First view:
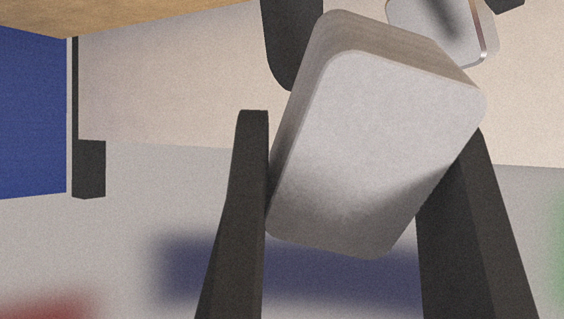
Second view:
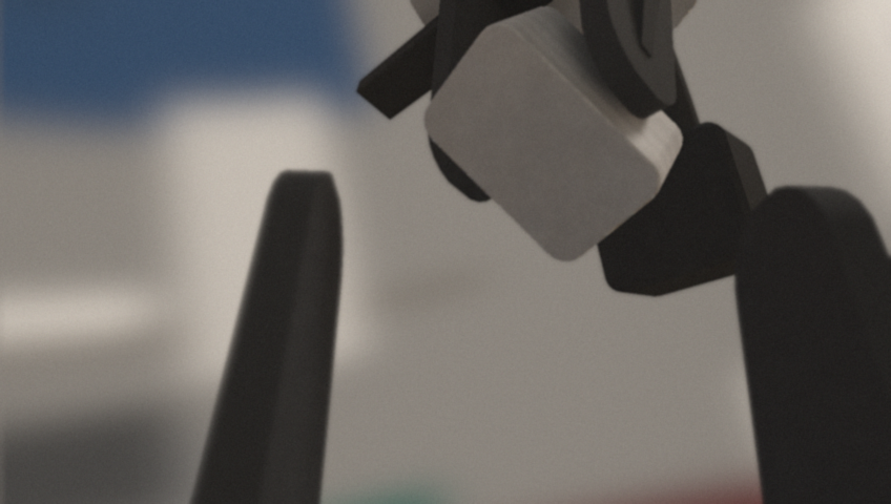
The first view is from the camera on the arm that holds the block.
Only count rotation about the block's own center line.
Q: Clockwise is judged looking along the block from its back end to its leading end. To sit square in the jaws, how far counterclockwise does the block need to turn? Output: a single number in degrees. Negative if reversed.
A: +15.8
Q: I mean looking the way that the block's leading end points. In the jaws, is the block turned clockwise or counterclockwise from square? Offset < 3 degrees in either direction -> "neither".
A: clockwise
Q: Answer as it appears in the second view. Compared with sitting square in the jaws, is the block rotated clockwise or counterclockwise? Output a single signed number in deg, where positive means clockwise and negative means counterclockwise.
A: -15.8
